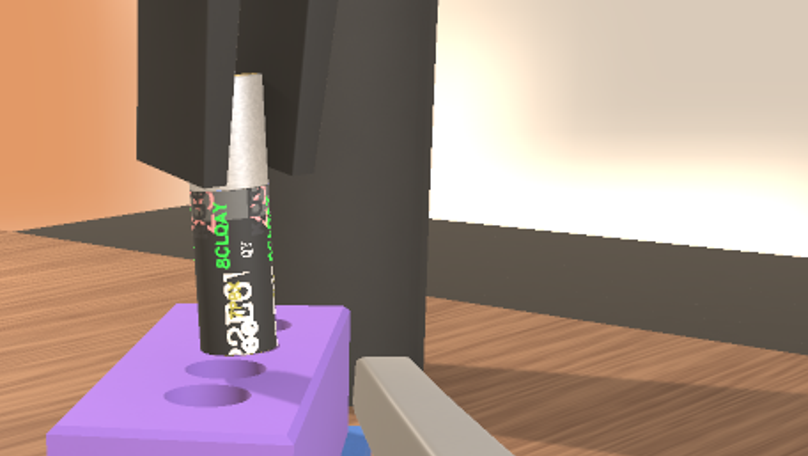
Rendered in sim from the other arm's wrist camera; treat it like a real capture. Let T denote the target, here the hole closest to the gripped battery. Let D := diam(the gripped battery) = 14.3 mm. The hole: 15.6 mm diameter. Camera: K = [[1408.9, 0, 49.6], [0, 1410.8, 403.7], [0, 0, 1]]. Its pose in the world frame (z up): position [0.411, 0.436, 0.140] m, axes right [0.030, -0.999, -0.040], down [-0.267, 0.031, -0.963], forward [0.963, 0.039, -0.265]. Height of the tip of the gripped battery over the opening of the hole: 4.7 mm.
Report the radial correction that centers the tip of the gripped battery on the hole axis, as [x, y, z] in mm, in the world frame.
[3.6, 2.2, 0.0]
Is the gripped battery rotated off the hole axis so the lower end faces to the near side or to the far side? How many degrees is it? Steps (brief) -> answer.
If it were straight, the gripped battery would be seen about 77° from end-on
It's seen about 79° from end-on
Its tail end leans 79 - 77 = 2° to the far side, so its lower end points to the near side
=> Near side, 2°
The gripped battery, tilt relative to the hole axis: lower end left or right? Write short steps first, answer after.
Lower end at (238, 349)
30 mm back along its center line: (228, 188)
If it were straight, that would be at (238, 188)
The difference has a component of 9.3 px left
At about 5.53 px/mm, that's 9.3 / 5.53 = 1.7 mm
Its tail end leans asin(1.7 / 30) = 3° that way, so its lower end points right
=> Right
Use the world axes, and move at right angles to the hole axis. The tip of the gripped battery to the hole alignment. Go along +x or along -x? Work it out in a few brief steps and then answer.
Move right ≈ -2.5 mm, along [-0.09, -1.00, 0.00]
Move to the far side ≈ 3.4 mm, along [1.00, -0.09, 0.00]
x: -2.5 × -0.09 + 3.4 × 1.0 = 3.6 mm
=> +x
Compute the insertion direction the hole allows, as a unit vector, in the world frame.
[0.00, 0.00, -1.00]
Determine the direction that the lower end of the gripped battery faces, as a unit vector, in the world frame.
[-0.04, -0.05, -1.00]
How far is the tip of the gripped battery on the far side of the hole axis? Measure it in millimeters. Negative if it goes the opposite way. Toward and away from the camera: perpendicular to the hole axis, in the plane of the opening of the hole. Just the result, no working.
-3.4
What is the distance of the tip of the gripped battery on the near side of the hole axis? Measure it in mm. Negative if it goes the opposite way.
3.4
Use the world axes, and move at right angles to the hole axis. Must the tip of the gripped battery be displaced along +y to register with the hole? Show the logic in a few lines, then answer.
Move right ≈ -2.5 mm, along [-0.09, -1.00, 0.00]
Move to the far side ≈ 3.4 mm, along [1.00, -0.09, 0.00]
y: -2.5 × -1.0 + 3.4 × -0.09 = 2.2 mm
=> Yes
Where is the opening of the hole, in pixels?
(225, 368)
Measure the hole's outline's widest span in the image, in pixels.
82 px
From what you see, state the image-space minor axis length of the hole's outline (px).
20 px
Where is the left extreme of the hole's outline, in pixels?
(184, 369)
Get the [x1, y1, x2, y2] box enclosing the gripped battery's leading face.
[200, 341, 277, 357]
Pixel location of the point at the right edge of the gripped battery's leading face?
(277, 346)
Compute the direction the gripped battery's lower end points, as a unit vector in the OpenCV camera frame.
[0.09, 0.97, 0.22]
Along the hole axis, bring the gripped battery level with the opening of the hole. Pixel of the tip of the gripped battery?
(239, 373)
